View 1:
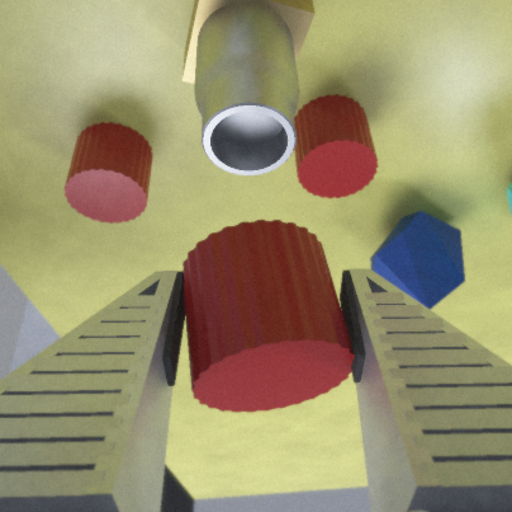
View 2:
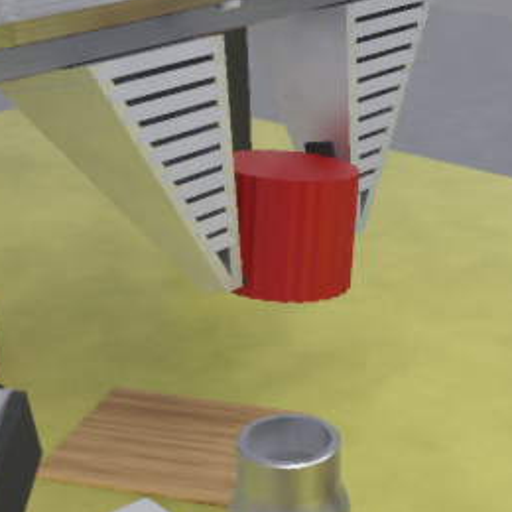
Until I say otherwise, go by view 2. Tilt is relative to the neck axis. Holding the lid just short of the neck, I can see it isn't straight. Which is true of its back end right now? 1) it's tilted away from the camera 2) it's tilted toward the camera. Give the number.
1
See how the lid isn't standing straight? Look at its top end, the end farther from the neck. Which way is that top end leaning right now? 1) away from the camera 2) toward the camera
1
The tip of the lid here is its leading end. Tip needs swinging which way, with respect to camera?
Away from the camera.
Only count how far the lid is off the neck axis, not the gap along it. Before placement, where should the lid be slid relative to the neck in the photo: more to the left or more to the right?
It should be slid more to the right.
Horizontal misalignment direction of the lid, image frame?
left
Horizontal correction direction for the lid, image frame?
right
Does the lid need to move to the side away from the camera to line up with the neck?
No
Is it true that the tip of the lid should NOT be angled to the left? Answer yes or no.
yes
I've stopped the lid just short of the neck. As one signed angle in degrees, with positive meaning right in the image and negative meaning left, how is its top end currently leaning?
4°
